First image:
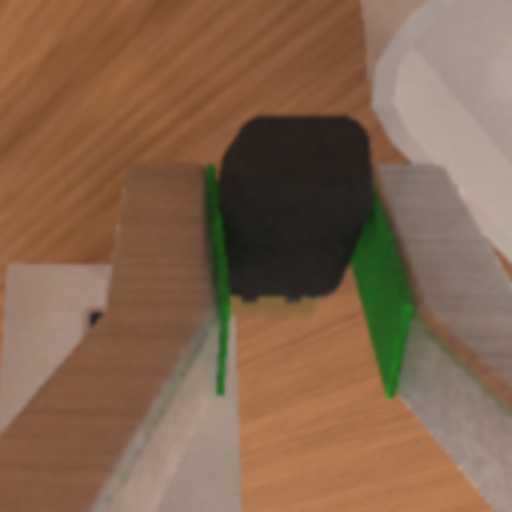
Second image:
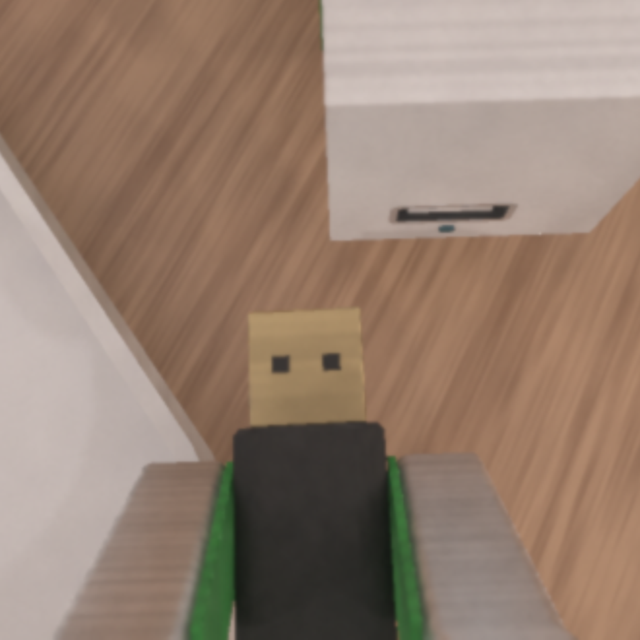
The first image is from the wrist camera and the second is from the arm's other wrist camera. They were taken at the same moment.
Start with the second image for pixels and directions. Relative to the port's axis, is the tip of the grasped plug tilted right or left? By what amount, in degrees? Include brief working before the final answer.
Tip at [305, 312]
30 mm back along its center line: [315, 617]
If it were straight, that would be at [310, 618]
The difference has a component of 4.4 px right
At about 10.21 px/mm, that's 4.4 / 10.21 = 0.4 mm
Its rear end leans asin(0.4 / 30) = 1° that way, so its tip points left
=> Left, 1°
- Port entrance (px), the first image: [134, 328]
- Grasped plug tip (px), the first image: [266, 300]
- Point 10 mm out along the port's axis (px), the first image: [135, 302]
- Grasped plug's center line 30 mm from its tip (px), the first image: [294, 188]
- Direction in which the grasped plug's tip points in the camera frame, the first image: [0.05, 0.44, 0.89]
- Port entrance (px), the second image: [451, 213]
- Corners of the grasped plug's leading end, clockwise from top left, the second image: [247, 311], [360, 306], [359, 313], [251, 318]
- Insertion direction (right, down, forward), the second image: [-0.03, -0.94, 0.35]
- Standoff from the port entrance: 10.7 mm
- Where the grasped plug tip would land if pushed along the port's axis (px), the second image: [303, 218]
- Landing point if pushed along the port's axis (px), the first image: [257, 329]
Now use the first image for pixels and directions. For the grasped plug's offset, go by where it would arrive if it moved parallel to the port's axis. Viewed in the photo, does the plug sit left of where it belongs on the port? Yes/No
No
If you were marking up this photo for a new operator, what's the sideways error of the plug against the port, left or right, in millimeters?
Right, 16.5 mm
